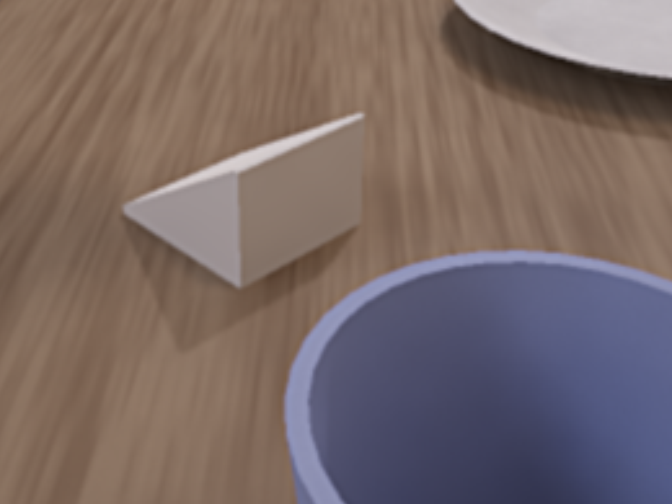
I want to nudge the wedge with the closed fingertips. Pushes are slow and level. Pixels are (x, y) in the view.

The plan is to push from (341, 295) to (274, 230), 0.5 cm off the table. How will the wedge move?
It slides along with almost no turn.
